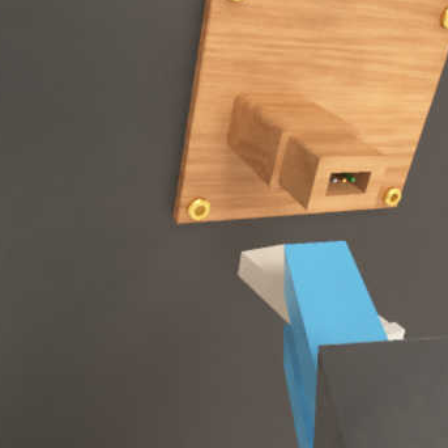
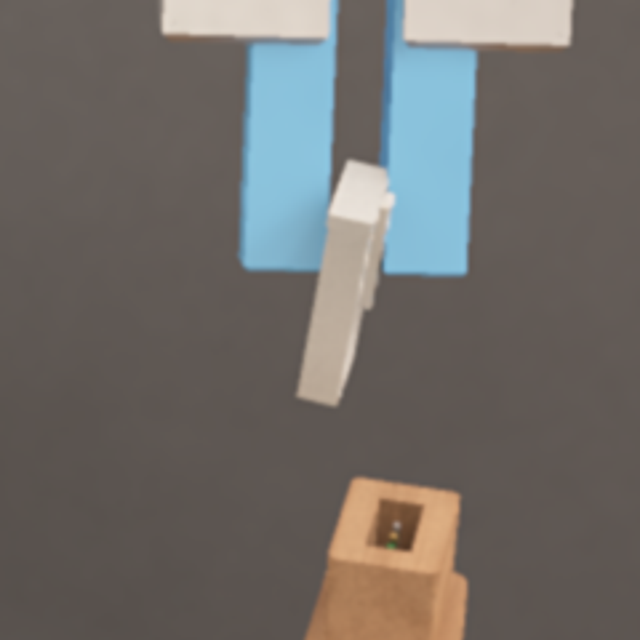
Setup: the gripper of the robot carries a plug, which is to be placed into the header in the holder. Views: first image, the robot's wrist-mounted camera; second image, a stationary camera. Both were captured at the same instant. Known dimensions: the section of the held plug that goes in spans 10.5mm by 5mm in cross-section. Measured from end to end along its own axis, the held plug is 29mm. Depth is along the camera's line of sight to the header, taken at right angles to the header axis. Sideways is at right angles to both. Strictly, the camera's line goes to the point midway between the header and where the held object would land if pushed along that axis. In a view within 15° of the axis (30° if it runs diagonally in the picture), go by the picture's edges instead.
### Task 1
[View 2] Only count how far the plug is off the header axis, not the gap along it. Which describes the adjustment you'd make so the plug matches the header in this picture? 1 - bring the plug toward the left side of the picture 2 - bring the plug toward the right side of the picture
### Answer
2
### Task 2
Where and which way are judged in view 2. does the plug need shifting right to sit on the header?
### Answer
yes
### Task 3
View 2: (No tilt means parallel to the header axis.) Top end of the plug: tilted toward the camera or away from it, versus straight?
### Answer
Toward
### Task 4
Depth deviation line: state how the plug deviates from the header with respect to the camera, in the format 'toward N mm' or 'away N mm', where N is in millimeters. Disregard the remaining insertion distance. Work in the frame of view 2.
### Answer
away 24 mm
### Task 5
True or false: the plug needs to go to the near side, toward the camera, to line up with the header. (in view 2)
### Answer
True
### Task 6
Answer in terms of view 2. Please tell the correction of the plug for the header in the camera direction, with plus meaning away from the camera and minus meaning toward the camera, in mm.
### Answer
-24 mm
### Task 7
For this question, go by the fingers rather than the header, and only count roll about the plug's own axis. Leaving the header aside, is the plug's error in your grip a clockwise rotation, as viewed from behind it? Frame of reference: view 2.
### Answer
Yes
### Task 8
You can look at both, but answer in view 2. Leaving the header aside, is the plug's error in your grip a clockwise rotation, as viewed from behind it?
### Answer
Yes
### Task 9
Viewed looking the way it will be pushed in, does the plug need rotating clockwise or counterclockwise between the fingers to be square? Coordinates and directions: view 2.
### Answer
counterclockwise
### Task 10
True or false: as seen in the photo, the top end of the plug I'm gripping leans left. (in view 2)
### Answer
False
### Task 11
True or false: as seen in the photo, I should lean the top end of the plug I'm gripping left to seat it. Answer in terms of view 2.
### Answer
True
